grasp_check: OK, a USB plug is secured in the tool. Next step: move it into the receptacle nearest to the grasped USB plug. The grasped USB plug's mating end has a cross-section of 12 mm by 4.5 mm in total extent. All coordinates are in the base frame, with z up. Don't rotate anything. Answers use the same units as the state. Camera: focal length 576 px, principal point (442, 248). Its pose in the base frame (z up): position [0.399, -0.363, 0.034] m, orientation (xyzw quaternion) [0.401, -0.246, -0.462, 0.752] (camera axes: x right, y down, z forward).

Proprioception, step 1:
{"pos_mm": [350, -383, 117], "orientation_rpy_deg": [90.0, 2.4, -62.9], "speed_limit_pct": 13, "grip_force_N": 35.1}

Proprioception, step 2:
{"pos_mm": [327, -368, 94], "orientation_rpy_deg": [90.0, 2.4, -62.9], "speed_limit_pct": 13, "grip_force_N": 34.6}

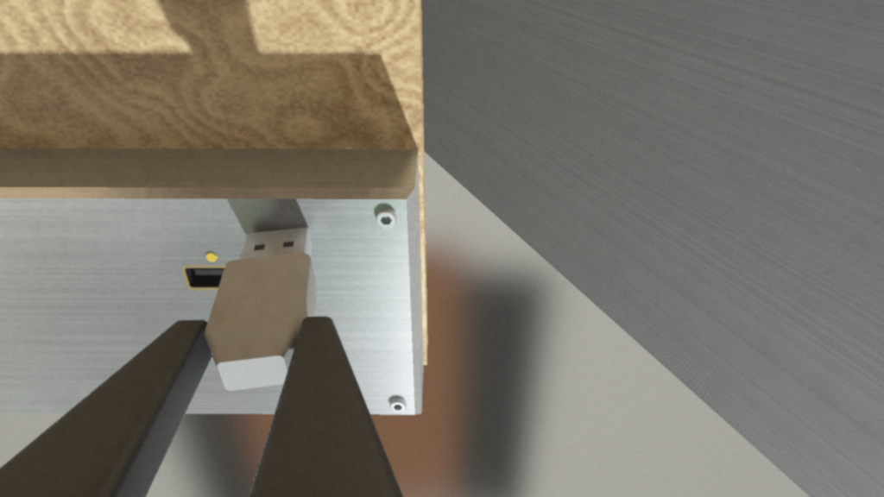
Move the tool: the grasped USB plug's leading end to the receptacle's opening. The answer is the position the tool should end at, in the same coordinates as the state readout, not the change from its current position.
[319, -355, 104]
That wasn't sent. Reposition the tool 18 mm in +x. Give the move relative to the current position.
[18, 0, 0]
